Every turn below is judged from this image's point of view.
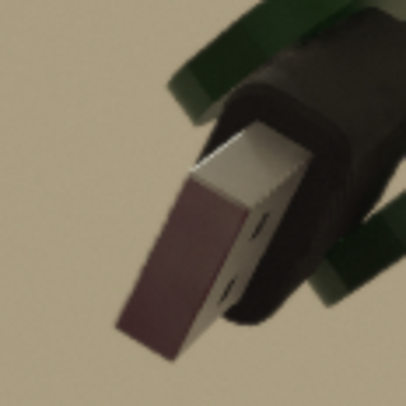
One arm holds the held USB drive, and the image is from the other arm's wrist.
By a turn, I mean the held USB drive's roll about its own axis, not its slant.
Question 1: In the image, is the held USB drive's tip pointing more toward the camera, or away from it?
toward

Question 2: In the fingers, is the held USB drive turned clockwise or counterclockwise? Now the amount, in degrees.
24° counterclockwise
